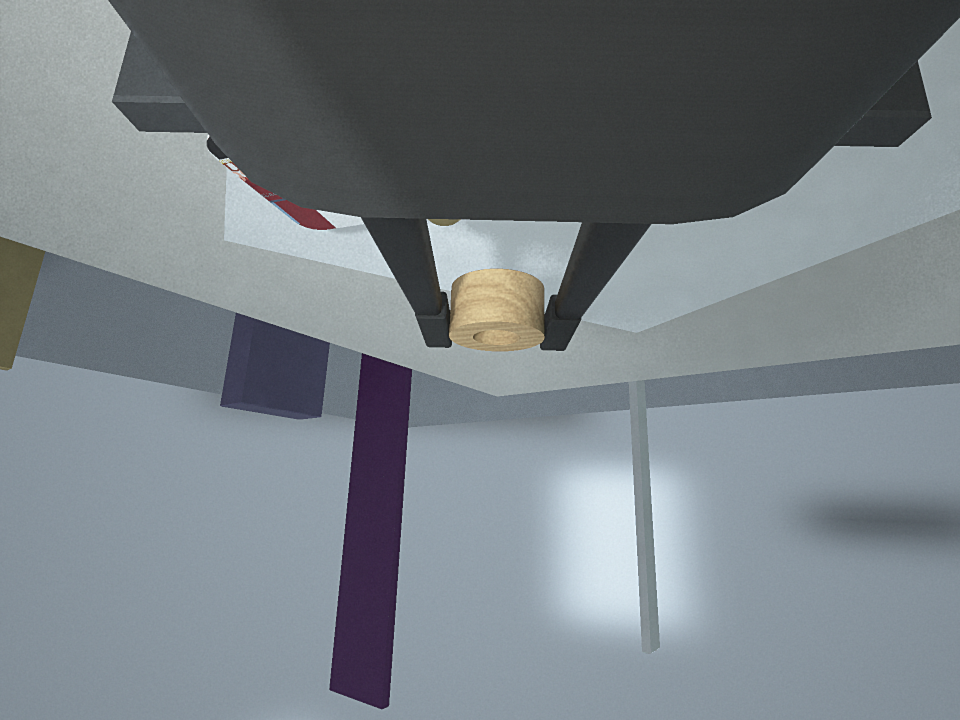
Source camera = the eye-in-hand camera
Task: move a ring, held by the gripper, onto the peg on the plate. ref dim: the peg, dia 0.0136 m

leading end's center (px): (497, 288)
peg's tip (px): (443, 218)
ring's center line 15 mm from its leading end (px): (496, 332)
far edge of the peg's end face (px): (443, 226)
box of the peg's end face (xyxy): [427, 209, 458, 226]
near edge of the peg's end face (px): (442, 209)
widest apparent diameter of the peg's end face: 30 px
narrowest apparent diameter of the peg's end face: 16 px
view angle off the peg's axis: 59 deg
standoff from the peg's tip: 20 mm
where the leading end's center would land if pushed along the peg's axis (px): (498, 233)
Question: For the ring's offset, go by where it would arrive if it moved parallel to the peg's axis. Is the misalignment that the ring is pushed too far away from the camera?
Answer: Yes
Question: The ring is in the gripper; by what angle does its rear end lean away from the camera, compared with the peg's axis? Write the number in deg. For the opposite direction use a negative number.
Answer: 0
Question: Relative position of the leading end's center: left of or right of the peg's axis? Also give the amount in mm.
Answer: right, 18 mm
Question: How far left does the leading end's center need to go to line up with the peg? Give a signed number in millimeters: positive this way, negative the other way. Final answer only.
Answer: 18
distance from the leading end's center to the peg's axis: 20 mm
